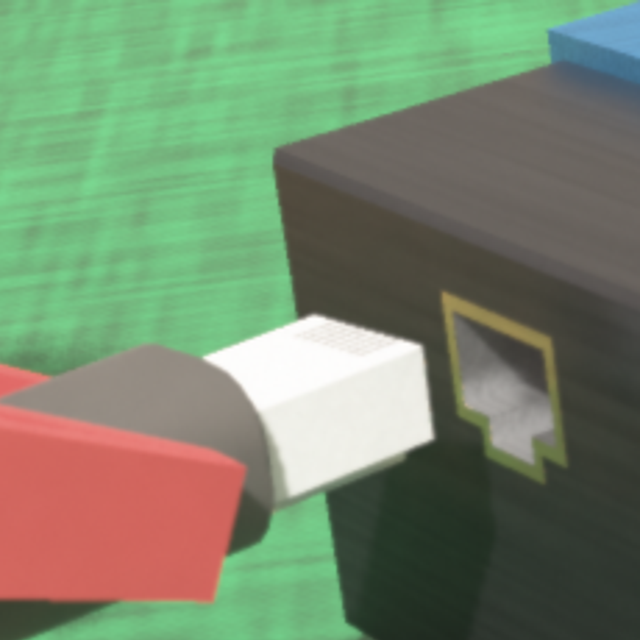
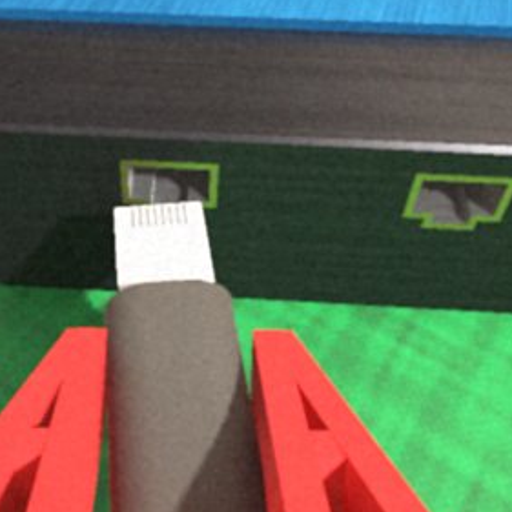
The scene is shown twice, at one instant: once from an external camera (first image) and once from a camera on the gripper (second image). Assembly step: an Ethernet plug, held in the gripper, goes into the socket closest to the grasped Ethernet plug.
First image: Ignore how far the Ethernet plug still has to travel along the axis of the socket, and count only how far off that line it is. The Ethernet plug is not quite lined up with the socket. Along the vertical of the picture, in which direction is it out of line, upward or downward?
Upward
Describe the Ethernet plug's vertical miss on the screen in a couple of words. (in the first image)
Too far up
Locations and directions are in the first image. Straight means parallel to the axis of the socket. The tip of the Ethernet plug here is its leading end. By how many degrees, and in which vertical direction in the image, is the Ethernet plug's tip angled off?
2° up
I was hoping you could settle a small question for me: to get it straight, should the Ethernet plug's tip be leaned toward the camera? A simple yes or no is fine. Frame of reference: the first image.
Yes
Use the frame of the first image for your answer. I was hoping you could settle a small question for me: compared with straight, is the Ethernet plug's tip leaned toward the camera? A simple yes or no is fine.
No
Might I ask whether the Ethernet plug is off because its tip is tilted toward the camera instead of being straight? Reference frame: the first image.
No
